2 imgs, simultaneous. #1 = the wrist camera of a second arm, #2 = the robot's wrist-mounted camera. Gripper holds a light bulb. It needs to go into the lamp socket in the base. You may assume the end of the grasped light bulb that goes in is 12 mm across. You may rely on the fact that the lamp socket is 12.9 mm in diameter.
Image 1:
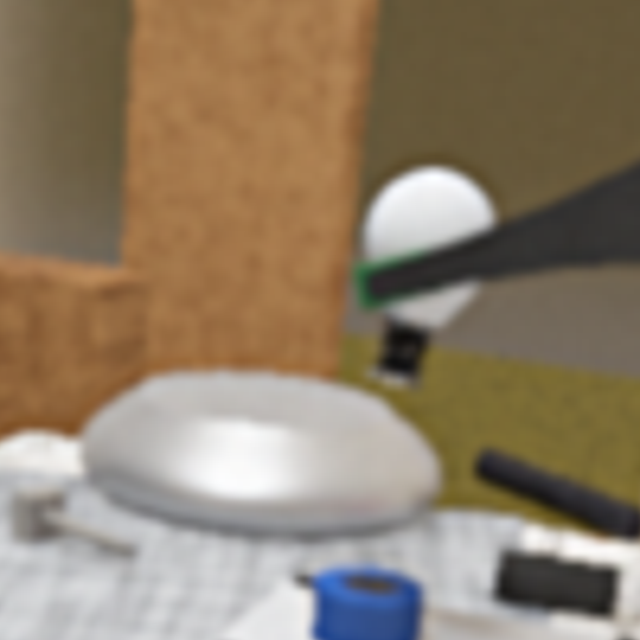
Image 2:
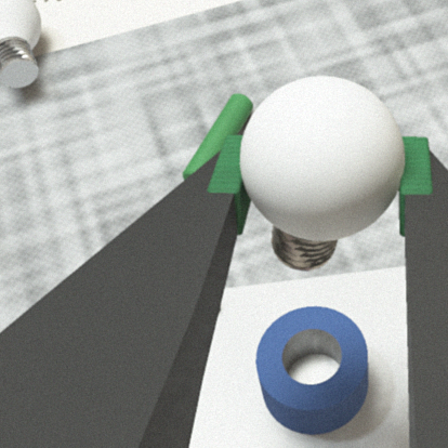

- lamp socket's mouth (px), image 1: (370, 584)
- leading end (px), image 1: (395, 380)
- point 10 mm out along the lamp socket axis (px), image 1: (376, 538)
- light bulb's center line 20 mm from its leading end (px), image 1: (421, 279)
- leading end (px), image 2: (303, 243)
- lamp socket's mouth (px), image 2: (311, 355)
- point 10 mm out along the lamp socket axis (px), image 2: (309, 333)
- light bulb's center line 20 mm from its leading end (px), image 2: (317, 182)
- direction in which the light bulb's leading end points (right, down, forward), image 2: [-0.17, 0.60, 0.78]
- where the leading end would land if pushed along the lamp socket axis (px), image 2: (316, 353)
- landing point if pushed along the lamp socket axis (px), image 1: (370, 582)
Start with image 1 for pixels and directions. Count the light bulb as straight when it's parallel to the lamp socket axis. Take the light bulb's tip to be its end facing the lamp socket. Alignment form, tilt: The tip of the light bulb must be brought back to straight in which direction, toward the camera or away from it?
The tip must be brought back 8.3° away from the camera.
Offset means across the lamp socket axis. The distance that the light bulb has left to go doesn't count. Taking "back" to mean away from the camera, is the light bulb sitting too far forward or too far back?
too far back
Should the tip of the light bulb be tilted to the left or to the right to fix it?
The tip should be tilted to the right.
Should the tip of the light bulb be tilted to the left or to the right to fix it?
The tip should be tilted to the right.
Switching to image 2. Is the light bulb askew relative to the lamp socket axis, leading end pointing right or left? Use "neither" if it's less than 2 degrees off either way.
left
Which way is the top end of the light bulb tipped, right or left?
It's tipped right.
